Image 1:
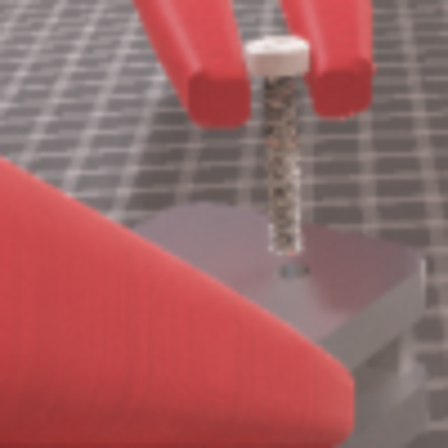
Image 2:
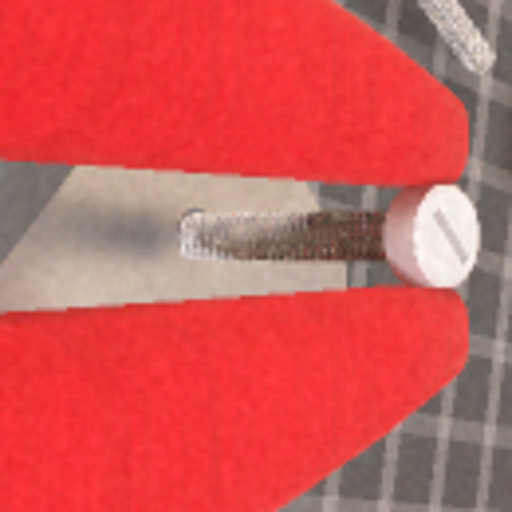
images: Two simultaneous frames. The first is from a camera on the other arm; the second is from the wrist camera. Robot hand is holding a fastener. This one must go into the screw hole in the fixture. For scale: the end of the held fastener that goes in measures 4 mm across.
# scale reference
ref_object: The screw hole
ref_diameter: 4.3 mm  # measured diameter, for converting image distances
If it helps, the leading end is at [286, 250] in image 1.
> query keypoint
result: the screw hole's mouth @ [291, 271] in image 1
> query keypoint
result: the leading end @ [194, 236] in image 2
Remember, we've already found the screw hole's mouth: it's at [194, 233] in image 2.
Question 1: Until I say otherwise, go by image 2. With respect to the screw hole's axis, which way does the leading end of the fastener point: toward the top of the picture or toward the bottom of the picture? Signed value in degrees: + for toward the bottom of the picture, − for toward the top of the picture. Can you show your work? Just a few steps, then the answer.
Leading end at [194, 236]
20 mm back along its center line: [384, 236]
If it were straight, that would be at [396, 244]
The difference has a component of 7.7 px toward the top of the picture
At about 13.31 px/mm, that's 7.7 / 13.31 = 0.6 mm
Its tail end leans asin(0.6 / 20) = 2° that way, so its leading end points toward the bottom of the picture
So: +2
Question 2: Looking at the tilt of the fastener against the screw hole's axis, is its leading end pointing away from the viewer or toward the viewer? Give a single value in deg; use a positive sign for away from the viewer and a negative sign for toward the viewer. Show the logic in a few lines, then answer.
If it were straight, the fastener would be seen about 49° from end-on
It's seen about 44° from end-on
Its tail end leans 49 - 44 = 5° toward the viewer, so its leading end points away from the viewer
So: +5
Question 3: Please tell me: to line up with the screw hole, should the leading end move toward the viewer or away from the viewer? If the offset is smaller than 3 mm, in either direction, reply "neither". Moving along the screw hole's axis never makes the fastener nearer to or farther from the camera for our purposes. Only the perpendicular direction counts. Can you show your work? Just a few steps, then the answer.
Image 2: leading end at [194, 236], screw hole at [194, 233]
Image 1: leading end at [286, 250], screw hole at [291, 271]
Let g be the gap along the axis, d the offset away from image 2's camera, and s the offset downward in image 2
s ≈ 0.2 mm
In image 2 it looks 0.0 mm out along the axis: 0.75 g + 0.66 d = 0.0
In image 1 it looks 2.7 mm out along the axis: 0.91 g - 0.42 d - 0.04 s = 2.7
Solving: g = 2.0 mm, d = -2.2 mm
So: neither
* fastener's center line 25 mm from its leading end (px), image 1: [276, 54]
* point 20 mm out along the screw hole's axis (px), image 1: [280, 119]
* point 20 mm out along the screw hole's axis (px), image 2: [392, 241]
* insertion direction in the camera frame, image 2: [-0.85, -0.03, 0.53]
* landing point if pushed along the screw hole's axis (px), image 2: [176, 235]
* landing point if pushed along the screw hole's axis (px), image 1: [287, 264]
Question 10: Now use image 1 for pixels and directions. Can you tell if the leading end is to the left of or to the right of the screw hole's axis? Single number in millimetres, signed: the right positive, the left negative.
-0.4
